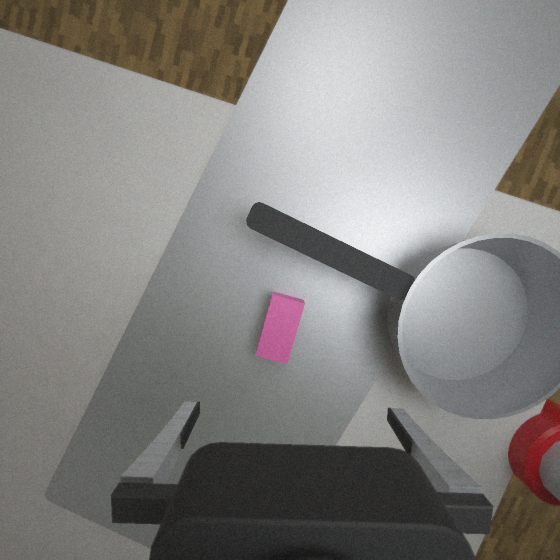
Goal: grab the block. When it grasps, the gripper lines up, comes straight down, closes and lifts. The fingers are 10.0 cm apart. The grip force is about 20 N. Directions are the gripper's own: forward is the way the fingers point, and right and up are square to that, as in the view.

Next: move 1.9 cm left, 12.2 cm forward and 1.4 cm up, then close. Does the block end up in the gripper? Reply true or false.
true

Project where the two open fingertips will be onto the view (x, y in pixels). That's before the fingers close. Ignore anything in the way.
[214, 320] and [320, 323]

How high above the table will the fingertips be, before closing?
0.9 cm

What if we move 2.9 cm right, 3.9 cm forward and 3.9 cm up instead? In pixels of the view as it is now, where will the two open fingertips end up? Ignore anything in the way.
[260, 319] and [414, 324]

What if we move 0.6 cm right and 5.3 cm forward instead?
[229, 366] and [369, 371]
